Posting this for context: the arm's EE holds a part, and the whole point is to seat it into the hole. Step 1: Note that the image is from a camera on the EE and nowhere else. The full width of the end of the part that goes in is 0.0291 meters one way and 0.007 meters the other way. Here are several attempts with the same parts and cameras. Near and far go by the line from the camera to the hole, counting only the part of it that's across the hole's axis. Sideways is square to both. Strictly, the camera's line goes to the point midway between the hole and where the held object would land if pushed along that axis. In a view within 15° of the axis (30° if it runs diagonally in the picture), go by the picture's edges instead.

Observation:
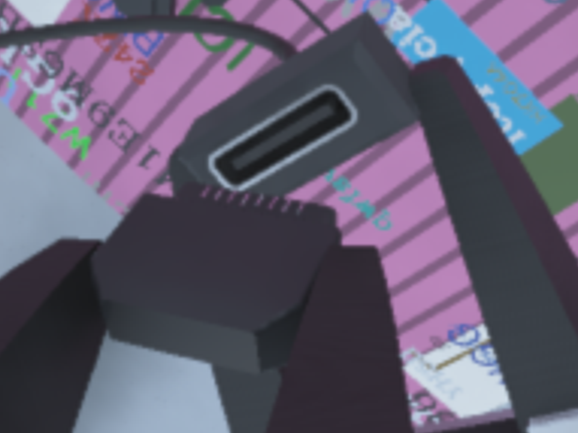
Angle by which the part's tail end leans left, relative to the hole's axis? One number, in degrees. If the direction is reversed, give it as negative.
+7.9

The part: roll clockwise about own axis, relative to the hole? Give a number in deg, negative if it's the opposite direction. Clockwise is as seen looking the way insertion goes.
+35.9

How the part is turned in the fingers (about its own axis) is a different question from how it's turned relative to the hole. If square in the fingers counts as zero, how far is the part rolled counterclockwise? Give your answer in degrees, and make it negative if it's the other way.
-3.2

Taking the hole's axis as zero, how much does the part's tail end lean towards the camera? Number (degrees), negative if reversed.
-5.2

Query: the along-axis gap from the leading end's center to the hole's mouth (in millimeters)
15

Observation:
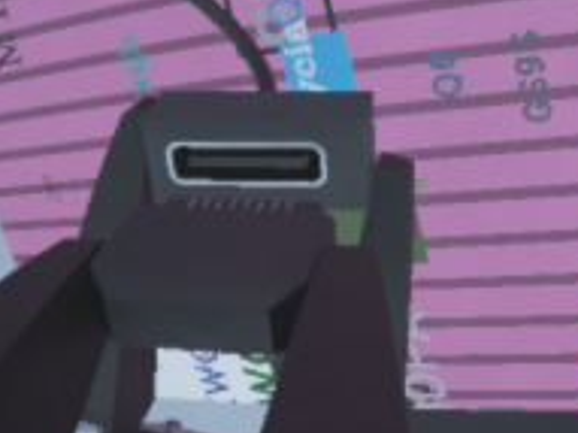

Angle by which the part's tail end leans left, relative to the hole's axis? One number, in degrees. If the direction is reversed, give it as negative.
+2.9

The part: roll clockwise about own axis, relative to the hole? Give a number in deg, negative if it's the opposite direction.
0.0

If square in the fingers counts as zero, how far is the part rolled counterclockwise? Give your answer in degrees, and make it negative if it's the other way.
-0.1

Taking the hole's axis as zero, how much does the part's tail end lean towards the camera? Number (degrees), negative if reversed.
+1.2

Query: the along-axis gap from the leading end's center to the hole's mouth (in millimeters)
17

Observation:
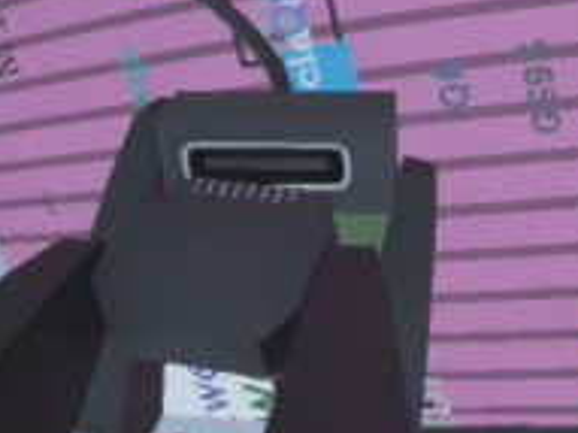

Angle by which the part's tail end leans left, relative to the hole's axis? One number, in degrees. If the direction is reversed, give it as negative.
+0.8

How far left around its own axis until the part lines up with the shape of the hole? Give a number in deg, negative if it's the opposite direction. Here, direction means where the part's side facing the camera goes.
-0.2

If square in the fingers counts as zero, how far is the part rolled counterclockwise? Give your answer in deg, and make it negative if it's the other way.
+1.0

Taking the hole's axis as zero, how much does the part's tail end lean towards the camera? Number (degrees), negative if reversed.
-16.5

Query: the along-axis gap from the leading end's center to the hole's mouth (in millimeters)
12

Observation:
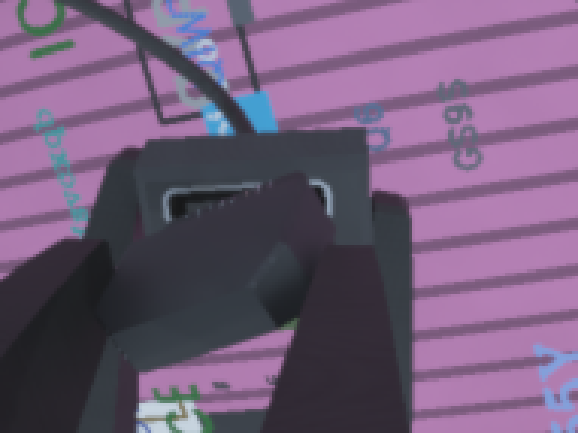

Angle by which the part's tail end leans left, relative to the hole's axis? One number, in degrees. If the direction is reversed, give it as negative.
+6.7

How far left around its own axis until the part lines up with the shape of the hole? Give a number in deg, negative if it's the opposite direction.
-23.3

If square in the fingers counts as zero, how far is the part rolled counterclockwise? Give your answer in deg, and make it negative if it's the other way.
+23.3

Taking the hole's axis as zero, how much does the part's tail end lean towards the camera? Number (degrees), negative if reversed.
-7.0

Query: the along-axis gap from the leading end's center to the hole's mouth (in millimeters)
9

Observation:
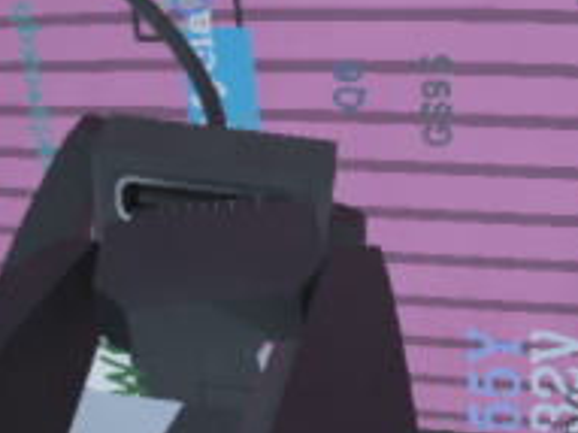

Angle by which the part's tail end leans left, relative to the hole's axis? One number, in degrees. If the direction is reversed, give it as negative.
-7.5

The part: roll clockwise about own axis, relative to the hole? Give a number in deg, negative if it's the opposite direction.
-9.4

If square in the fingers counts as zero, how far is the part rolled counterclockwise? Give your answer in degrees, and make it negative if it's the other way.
-0.3

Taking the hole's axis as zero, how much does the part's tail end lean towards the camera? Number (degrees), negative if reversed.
+7.9

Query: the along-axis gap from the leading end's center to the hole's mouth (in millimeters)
3

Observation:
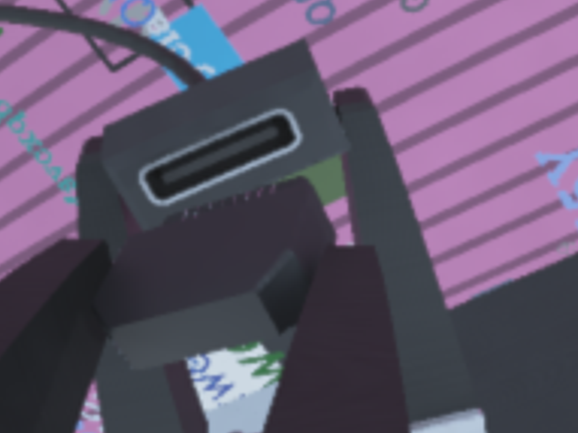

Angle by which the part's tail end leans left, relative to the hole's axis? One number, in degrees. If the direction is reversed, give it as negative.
+18.1

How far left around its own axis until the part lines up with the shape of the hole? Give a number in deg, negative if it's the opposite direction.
-1.8

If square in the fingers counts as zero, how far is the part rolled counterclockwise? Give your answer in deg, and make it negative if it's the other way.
+18.7

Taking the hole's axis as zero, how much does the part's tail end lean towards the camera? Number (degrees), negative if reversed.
+3.8

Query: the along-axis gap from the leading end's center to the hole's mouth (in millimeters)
14
